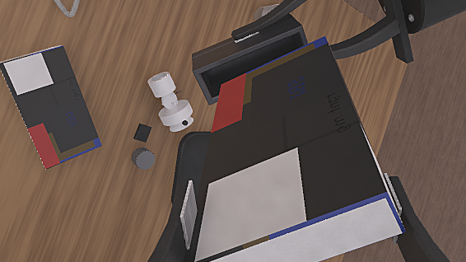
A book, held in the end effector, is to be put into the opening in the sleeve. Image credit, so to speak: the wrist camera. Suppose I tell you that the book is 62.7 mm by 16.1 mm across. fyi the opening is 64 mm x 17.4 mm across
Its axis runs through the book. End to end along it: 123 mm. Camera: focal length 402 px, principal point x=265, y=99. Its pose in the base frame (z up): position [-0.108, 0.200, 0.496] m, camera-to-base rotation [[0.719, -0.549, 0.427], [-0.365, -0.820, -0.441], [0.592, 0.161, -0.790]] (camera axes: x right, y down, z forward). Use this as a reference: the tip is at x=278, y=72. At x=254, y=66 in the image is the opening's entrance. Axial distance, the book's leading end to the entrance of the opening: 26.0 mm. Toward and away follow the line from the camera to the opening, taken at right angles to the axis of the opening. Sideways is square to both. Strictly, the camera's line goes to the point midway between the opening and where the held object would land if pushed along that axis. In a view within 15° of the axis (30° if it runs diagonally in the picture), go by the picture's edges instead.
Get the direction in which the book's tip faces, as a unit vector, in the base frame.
[0.63, 0.00, -0.77]

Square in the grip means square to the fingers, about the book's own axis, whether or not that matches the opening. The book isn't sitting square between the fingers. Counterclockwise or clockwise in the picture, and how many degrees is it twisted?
Counterclockwise, 24°

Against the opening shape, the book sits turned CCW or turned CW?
CCW

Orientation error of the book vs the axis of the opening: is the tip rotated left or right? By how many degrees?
Right, 10°

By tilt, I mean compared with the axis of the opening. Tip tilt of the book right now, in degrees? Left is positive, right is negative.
-10°

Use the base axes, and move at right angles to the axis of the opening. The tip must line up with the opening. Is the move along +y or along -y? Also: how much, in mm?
-y, 1.5 mm

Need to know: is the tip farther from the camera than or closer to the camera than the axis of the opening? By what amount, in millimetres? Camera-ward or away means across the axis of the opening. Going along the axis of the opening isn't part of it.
Closer, 0.8 mm

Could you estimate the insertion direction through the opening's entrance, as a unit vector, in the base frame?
[0.48, 0.00, -0.88]

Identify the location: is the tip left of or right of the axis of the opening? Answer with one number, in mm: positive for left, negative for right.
-10.5

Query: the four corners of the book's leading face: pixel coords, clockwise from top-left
x=222, y=84, x=324, y=37, x=335, y=59, x=235, y=104

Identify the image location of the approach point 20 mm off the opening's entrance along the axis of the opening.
x=260, y=78

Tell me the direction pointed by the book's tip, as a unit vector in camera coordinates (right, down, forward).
[0.00, -0.47, 0.88]

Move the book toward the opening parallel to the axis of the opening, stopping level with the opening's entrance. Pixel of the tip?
x=269, y=57

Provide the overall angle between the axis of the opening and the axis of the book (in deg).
10°
